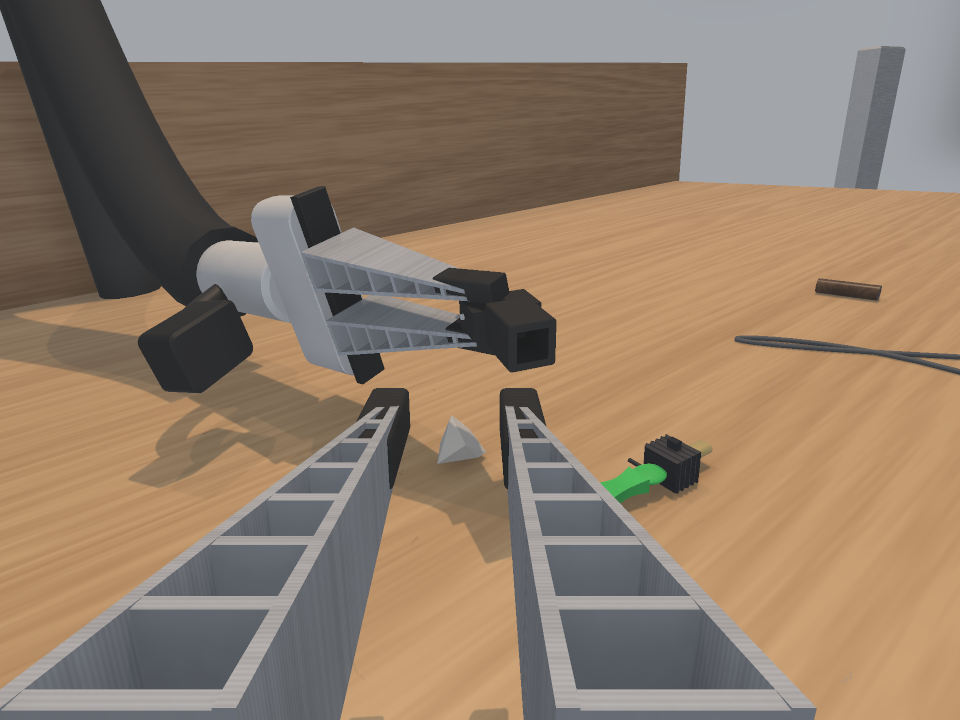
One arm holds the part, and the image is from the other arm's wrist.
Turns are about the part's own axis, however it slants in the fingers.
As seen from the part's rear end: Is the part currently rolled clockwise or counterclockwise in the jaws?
counterclockwise

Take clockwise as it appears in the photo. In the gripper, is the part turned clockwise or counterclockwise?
clockwise

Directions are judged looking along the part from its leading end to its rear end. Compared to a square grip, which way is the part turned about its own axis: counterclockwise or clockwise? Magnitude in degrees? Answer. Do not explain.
clockwise, 9.8 degrees
